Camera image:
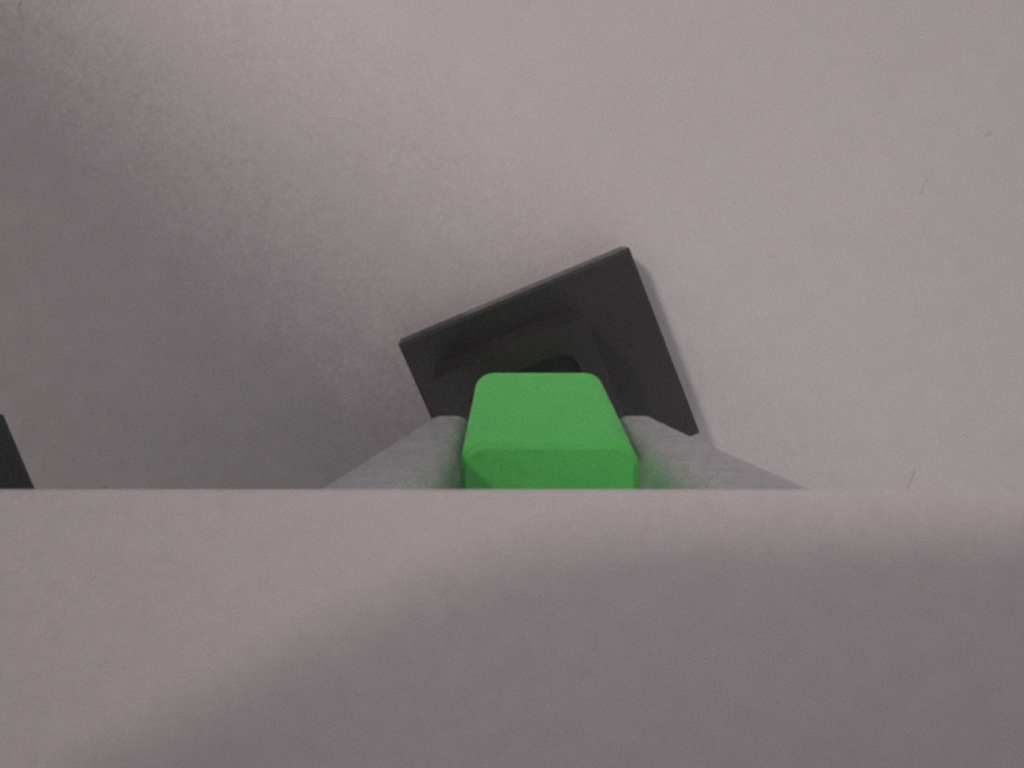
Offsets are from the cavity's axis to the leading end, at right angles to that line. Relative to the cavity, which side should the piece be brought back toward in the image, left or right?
Right
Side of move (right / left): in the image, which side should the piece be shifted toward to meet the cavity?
Right
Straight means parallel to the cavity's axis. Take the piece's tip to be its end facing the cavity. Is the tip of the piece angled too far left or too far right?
Too far right
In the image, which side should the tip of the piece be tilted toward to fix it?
Left
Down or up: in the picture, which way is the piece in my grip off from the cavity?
up
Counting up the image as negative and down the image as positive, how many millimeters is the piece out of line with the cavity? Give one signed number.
-4.0 mm
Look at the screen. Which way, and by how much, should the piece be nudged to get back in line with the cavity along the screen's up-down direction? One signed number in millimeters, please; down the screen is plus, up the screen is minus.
+4.0 mm
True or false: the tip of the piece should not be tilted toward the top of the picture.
True
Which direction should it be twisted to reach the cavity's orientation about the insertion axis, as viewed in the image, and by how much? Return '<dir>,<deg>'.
counterclockwise,22
